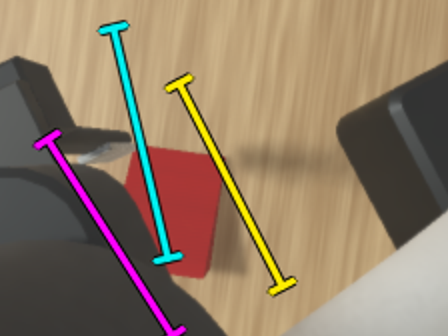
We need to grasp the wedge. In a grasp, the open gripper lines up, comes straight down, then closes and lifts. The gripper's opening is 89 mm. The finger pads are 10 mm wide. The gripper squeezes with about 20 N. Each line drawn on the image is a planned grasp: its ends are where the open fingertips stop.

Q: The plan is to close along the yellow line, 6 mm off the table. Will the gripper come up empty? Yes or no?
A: Yes
